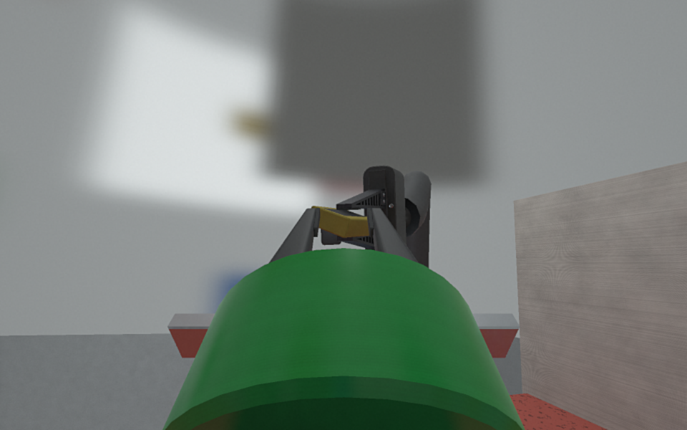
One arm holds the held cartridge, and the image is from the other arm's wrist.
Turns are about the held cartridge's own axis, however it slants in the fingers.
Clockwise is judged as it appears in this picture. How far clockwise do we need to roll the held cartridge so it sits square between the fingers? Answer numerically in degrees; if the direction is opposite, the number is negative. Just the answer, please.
-19
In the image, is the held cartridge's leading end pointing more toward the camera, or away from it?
toward
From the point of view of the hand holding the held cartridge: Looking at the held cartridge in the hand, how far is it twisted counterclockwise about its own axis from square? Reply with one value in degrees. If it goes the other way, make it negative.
19
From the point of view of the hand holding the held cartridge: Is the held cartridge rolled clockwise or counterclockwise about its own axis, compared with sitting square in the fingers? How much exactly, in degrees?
counterclockwise, 19°
